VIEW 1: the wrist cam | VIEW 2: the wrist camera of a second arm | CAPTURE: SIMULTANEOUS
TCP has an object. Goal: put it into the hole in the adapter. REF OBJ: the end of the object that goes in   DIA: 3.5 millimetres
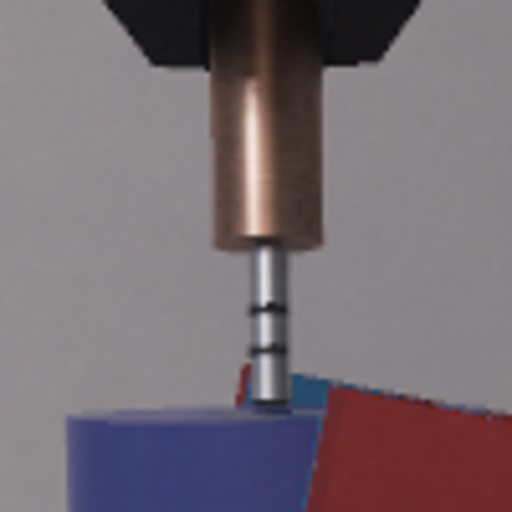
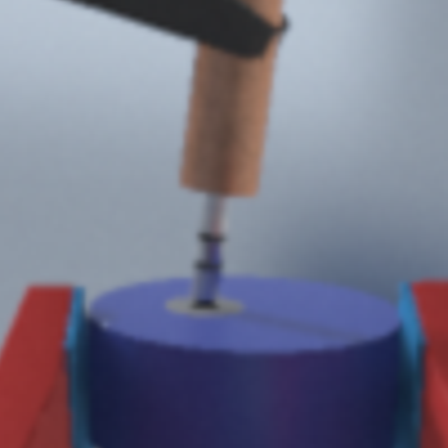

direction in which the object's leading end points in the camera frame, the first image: [0.01, 1.00, -0.02]
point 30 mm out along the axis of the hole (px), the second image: (210, 58)
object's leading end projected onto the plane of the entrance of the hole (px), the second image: (203, 306)
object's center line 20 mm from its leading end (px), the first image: (267, 176)
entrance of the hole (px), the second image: (204, 306)
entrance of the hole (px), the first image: (270, 414)

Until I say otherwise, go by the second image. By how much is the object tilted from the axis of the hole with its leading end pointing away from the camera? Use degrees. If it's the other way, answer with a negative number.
1.2

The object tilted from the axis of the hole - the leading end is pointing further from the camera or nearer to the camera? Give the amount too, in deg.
1.2° further
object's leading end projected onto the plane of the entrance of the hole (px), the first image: (270, 414)
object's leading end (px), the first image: (270, 406)

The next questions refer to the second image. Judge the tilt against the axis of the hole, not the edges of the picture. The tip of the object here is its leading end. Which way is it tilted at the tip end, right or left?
left
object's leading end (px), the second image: (203, 301)
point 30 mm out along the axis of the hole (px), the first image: (263, 59)
